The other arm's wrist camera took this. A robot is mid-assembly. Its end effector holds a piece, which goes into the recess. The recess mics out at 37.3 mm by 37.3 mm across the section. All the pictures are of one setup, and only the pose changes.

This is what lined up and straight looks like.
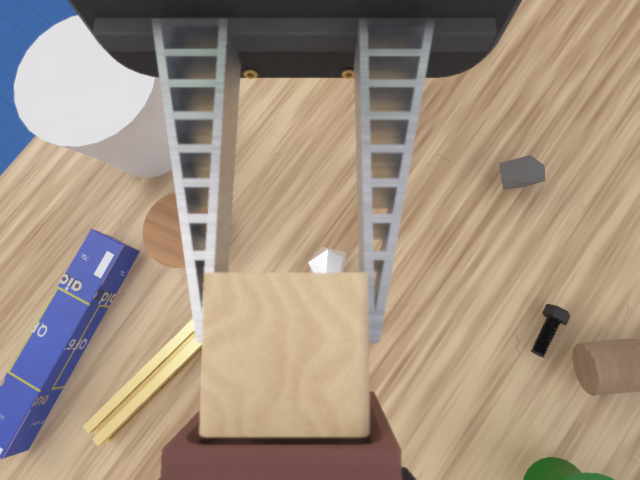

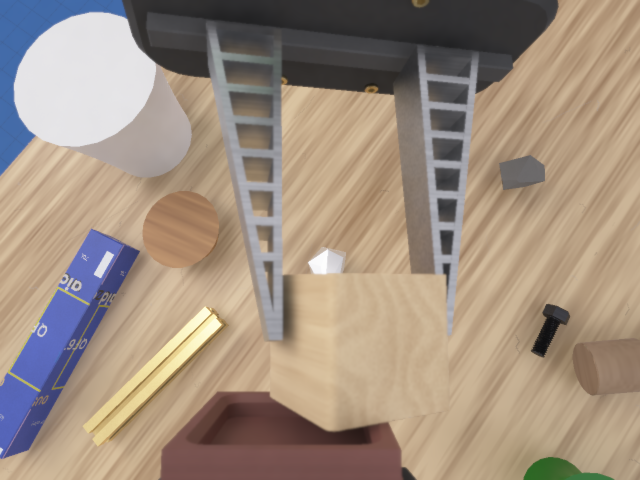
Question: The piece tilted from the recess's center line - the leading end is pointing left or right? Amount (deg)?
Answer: 0°
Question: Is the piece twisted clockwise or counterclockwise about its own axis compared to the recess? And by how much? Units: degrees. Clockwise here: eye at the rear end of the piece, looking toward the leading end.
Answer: Counterclockwise, 29°
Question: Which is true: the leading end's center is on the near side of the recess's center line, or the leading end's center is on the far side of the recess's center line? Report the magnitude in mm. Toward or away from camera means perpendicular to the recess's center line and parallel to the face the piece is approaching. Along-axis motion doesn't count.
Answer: Far side, 9.5 mm
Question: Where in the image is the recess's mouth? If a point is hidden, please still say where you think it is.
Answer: (290, 414)
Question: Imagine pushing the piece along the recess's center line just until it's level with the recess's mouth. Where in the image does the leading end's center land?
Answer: (355, 404)

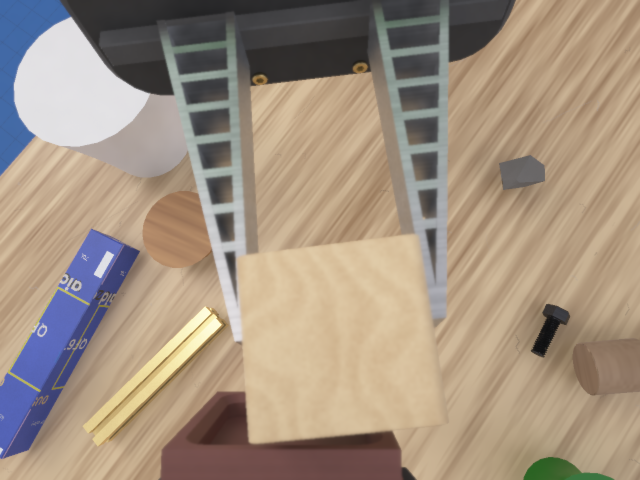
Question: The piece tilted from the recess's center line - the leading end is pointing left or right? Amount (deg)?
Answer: Right, 6°
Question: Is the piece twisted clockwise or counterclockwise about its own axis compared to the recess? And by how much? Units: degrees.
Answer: Clockwise, 5°
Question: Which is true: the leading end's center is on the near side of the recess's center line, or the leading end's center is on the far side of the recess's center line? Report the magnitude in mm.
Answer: Near side, 15.6 mm
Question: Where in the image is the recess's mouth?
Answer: (290, 414)
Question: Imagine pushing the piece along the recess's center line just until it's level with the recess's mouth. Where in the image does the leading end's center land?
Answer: (350, 435)

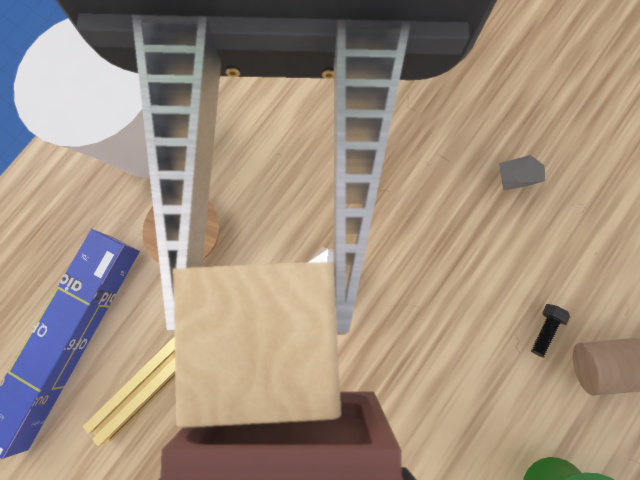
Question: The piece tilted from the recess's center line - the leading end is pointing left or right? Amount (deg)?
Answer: Right, 3°
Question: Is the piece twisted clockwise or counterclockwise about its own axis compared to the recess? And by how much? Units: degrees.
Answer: Counterclockwise, 1°
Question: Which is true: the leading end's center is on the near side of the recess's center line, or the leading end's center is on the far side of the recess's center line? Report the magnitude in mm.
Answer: Far side, 3.9 mm
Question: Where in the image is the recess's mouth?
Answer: (290, 414)
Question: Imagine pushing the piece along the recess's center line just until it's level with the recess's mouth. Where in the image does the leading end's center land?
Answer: (266, 410)

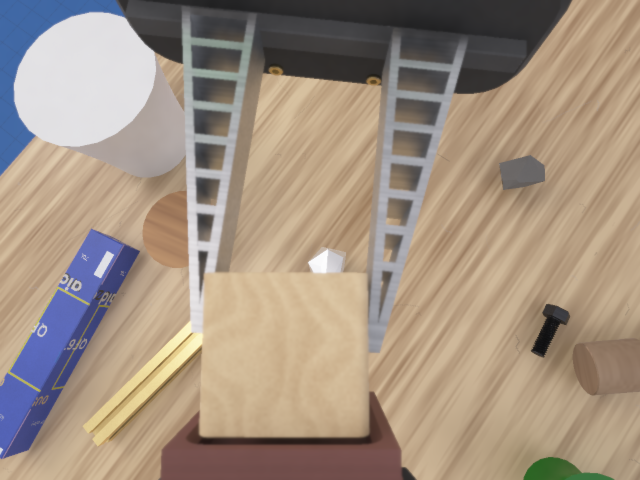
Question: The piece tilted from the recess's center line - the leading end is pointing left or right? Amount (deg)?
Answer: 0°
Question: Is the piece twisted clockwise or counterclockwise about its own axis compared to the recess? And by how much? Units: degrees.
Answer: 0°
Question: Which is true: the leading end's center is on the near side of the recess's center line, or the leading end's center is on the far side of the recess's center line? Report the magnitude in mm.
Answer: Far side, 0.1 mm
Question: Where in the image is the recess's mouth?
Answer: (290, 414)
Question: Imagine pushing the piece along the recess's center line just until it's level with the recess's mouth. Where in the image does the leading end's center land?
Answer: (289, 414)

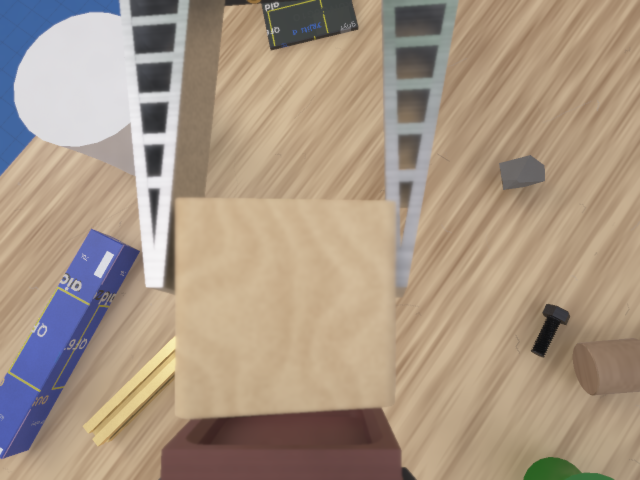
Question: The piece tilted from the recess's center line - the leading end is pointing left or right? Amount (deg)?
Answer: 0°
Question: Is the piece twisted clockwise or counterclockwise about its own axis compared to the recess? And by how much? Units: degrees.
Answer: Counterclockwise, 9°
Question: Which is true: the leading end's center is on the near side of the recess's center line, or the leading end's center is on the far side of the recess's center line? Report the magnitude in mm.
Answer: Near side, 22.9 mm
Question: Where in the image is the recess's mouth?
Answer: (290, 414)
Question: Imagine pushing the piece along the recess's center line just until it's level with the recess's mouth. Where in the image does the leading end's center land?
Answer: (281, 449)

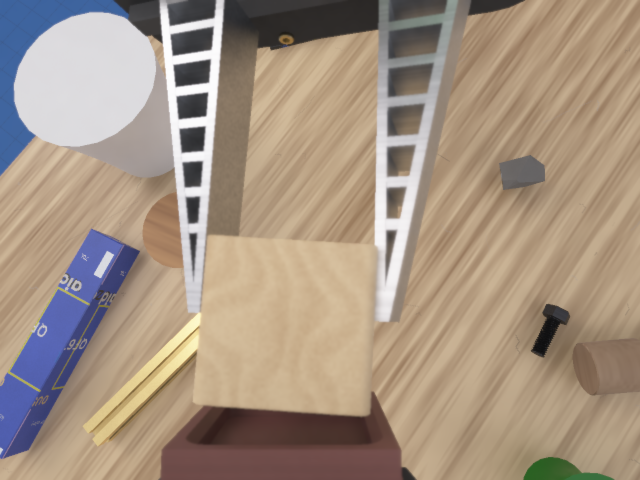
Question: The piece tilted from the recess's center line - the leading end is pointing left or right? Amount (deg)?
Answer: Left, 4°
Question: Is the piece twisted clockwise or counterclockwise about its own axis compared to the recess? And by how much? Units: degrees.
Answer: Clockwise, 1°
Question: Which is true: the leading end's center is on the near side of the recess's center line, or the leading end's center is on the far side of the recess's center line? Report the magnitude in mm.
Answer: Near side, 4.9 mm
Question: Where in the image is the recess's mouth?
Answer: (290, 414)
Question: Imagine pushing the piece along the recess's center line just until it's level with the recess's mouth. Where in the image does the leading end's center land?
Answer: (288, 420)
